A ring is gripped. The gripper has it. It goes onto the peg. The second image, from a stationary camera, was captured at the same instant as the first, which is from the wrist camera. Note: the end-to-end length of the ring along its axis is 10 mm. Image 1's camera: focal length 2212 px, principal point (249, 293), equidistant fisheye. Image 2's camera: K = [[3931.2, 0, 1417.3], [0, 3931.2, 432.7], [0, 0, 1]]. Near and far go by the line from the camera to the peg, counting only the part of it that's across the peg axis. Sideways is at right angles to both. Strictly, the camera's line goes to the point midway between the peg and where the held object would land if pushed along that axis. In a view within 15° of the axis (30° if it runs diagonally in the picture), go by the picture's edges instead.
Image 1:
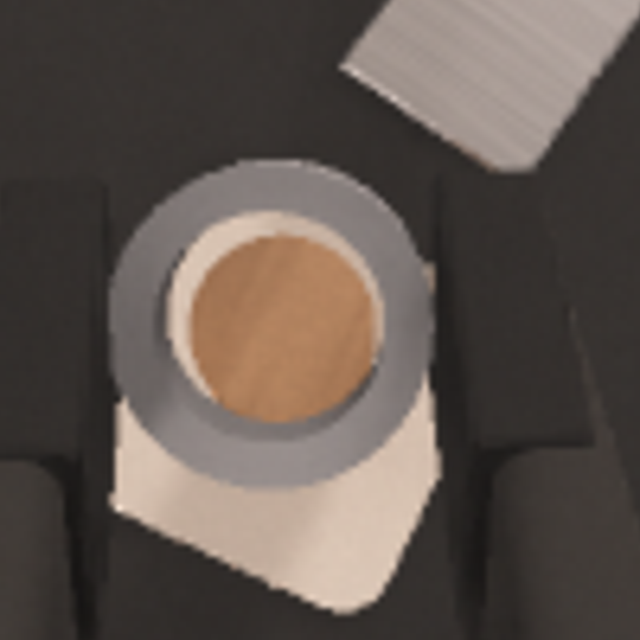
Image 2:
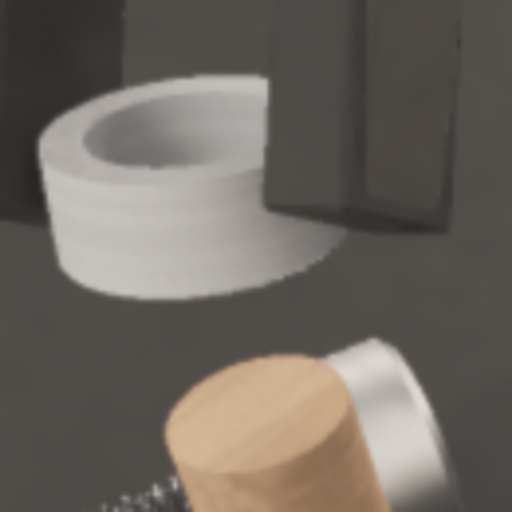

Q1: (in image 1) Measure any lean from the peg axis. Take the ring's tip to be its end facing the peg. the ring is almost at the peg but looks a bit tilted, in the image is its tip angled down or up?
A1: its tip is angled up.
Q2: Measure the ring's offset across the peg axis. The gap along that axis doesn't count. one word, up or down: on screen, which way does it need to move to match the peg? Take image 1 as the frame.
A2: up
